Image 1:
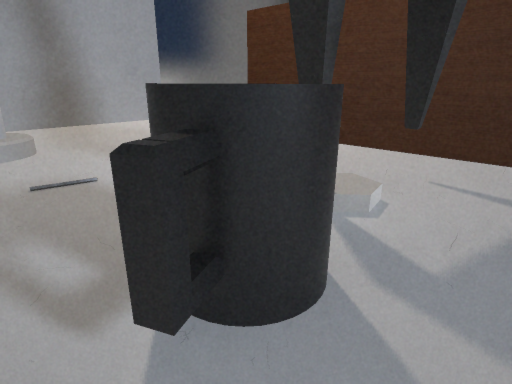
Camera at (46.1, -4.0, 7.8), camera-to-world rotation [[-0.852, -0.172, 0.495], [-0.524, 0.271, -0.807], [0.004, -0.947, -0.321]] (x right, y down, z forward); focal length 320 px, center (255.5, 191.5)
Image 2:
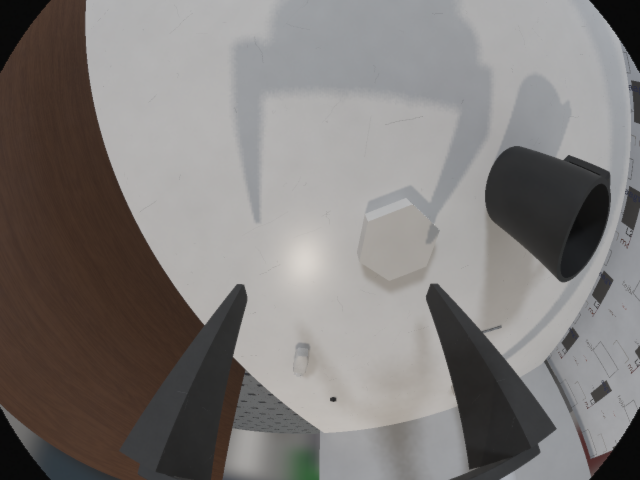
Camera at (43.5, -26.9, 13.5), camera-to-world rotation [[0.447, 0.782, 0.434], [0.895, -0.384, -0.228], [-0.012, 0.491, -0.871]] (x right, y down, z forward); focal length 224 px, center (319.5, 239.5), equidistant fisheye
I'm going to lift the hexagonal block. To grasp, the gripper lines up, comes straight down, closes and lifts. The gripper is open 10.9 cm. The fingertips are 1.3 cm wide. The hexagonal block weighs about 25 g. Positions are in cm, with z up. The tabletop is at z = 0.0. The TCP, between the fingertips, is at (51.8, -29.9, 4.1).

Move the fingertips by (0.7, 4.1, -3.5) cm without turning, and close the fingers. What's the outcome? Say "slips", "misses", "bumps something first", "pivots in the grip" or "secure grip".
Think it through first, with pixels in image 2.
Open fingertips: (315, 242) and (459, 243)
Their height above the table: 0.6 cm
Way in: clear.
The fingers overlap it by 0.6 cm from their tips.
Width at the pads: 5.2 cm
Once gripped, the pads press on it about 5° from head-on.
Weight: about 25 g
Center of mass: (397, 241), 0.1 cm horizontally from the middle of where it's gripped
The pads can hold that.
Answer: secure grip

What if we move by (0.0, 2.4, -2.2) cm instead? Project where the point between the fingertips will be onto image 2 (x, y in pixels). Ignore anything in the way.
(373, 256)

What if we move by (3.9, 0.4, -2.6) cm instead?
(362, 302)

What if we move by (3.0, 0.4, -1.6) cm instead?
(360, 304)

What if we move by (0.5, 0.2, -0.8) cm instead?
(346, 288)

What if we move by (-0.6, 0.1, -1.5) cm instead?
(335, 269)
